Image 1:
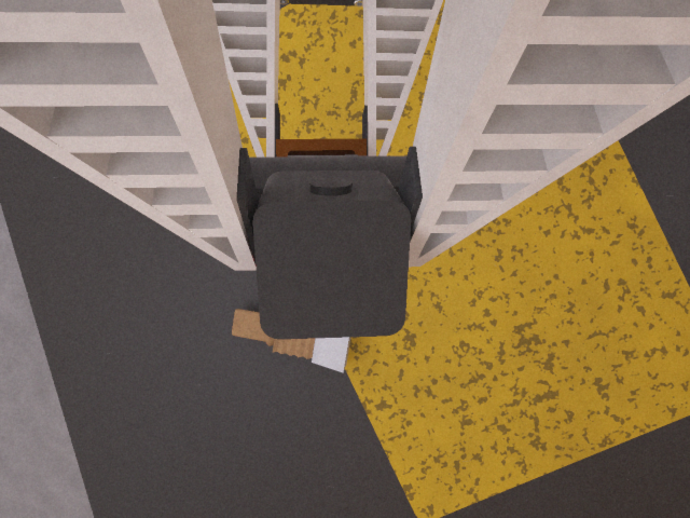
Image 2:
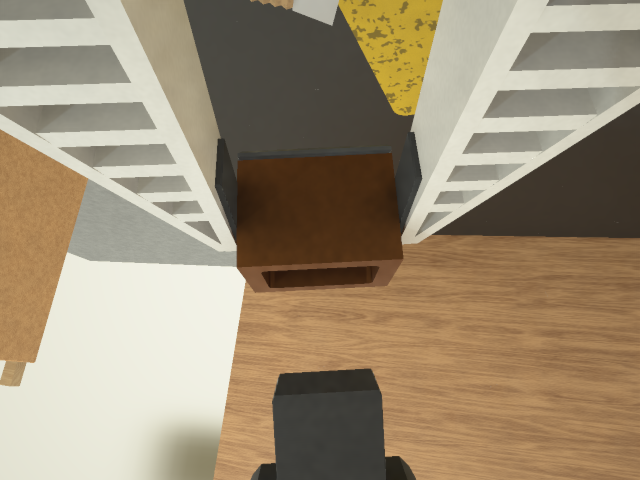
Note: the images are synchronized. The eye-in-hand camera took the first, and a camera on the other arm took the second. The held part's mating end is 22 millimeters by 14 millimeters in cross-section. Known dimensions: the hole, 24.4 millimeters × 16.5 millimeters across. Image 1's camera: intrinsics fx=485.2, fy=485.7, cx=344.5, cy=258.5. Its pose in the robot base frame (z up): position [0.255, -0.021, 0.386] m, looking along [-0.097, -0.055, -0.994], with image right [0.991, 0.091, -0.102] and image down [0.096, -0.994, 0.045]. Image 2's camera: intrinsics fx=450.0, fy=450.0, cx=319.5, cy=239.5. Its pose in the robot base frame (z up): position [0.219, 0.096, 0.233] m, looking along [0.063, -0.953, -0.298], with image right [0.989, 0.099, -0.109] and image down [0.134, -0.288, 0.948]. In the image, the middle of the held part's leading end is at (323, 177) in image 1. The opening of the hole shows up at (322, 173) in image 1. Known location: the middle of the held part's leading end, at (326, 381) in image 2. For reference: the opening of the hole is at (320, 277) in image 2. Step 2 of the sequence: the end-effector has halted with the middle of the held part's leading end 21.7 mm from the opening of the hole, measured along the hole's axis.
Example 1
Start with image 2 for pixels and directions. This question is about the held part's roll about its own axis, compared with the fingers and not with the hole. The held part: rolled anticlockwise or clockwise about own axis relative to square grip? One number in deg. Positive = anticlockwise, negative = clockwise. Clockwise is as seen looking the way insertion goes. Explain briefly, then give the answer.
Across its leading end, its midline runs from (277, 383) to (374, 378)
Square in the fingers, that would run from (277, 383) to (374, 378)
So it's rolled about 0°
Answer: 0
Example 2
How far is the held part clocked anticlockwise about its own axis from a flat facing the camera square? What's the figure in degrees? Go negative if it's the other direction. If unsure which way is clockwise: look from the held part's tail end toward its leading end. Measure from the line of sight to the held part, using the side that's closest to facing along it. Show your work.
Across its leading end, its midline runs from (277, 383) to (374, 378)
Square to the camera, that would run from (277, 383) to (374, 378)
So it's rolled about 0°
Answer: 0
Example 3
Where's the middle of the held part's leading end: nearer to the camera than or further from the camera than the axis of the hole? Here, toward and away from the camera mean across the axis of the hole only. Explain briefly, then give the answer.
Leading end at (326, 381), hole at (320, 277)
Gap along the axis ≈ 21.7 mm
Pushed straight in, it lands at (321, 282)
Its miss has a component of 4.3 px further from the camera
Scale that way ≈ 1.01 px/mm
Offset = 4.3 / 1.01 = 4.3 mm
Answer: further
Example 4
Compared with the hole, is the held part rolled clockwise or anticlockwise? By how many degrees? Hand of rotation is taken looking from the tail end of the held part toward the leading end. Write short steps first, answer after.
Across its leading end, its midline runs from (277, 383) to (374, 378)
Matched to the hole, that would run from (277, 383) to (374, 378)
So it's rolled about 0°
Answer: 0 degrees
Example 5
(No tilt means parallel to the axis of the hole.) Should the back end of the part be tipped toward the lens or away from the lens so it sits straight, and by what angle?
Toward the lens, 20°
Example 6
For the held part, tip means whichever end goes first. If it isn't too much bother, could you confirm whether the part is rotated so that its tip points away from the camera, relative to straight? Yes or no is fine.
No
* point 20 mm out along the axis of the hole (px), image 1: (322, 164)
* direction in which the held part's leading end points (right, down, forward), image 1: [-0.06, -0.38, 0.92]
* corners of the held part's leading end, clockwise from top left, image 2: (279, 373), (370, 368), (379, 389), (274, 395)
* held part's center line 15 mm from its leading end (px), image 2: (329, 449)
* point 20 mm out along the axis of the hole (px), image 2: (325, 372)
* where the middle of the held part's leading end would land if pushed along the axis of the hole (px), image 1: (322, 185)
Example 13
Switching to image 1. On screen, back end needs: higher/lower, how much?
Higher, 20°
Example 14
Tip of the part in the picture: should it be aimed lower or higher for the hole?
lower
